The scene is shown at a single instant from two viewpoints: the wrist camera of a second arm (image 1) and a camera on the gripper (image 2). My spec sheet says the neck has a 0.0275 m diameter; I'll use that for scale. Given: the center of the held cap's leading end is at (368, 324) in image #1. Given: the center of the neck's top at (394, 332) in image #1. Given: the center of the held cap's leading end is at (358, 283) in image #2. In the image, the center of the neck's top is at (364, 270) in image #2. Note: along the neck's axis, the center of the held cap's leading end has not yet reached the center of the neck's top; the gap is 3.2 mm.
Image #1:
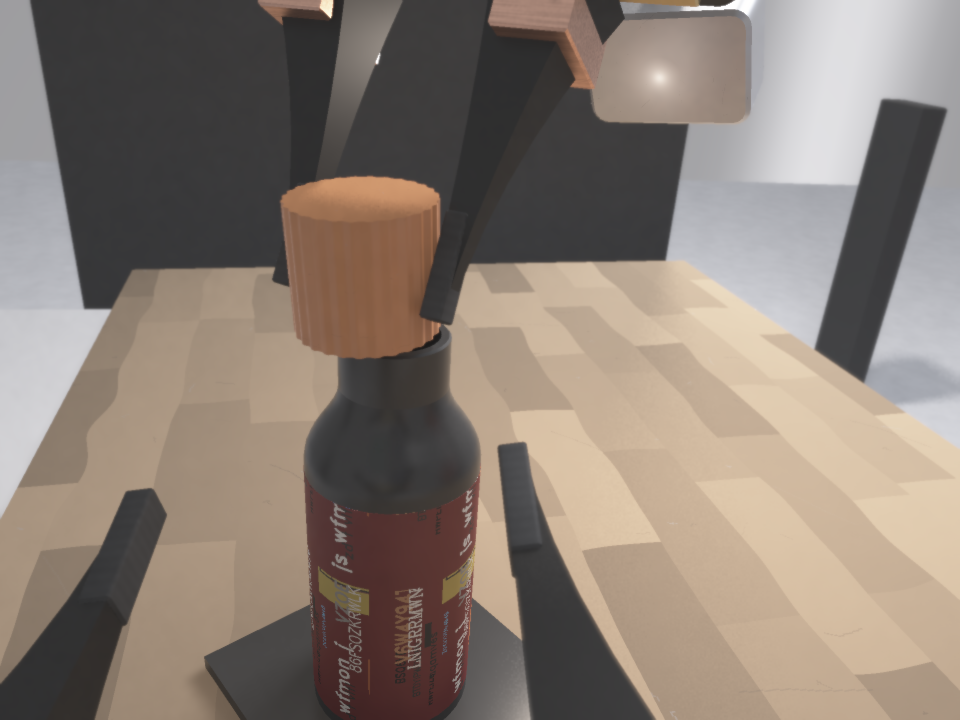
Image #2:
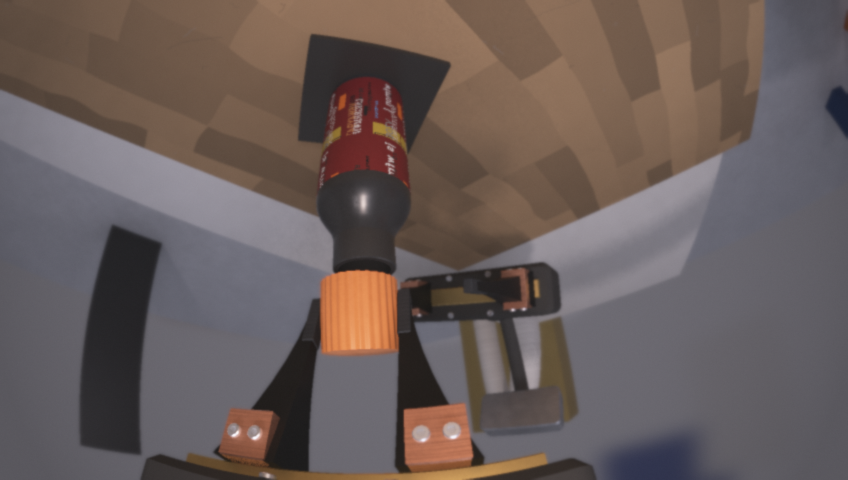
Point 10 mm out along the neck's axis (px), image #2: (365, 293)

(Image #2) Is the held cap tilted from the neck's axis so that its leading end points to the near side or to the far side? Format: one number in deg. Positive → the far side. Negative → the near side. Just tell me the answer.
-4

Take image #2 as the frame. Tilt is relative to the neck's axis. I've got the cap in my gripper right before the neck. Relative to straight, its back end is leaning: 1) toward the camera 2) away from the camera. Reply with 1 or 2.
2
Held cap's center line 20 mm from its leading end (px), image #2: (360, 328)

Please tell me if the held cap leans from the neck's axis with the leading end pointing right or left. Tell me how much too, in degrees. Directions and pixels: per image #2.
0°

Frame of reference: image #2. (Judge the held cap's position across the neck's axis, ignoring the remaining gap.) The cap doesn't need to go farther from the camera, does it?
No, it doesn't.

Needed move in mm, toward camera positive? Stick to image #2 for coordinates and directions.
6.3 mm
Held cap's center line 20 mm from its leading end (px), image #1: (363, 243)
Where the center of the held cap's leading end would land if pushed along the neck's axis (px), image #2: (358, 276)
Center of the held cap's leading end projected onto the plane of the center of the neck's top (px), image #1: (368, 337)
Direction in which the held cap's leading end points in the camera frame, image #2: [-0.09, -0.92, 0.38]

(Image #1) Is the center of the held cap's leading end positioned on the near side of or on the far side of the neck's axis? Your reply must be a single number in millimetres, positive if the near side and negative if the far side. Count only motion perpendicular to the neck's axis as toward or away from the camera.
2.6

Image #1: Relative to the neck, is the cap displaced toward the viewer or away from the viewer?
Toward the viewer
